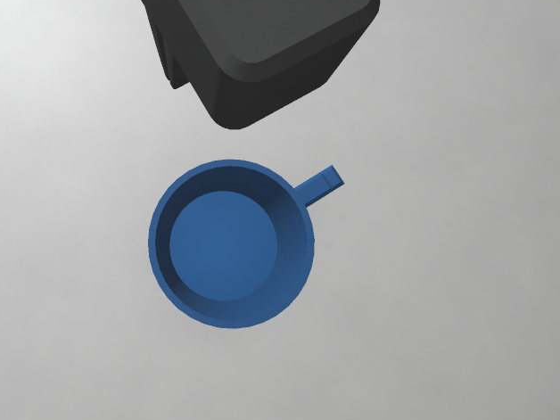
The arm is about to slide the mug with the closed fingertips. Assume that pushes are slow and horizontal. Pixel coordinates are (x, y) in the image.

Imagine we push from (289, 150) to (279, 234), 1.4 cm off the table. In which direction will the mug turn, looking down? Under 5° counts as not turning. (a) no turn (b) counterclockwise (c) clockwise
c
